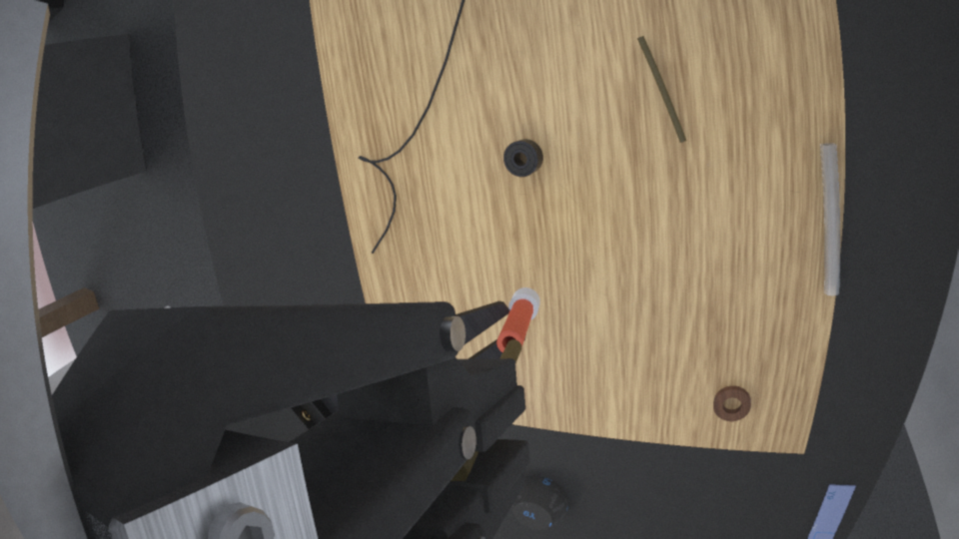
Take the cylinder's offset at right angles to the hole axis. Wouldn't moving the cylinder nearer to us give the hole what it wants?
No
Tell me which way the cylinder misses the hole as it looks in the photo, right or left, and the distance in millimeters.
Right, 1.7 millimeters
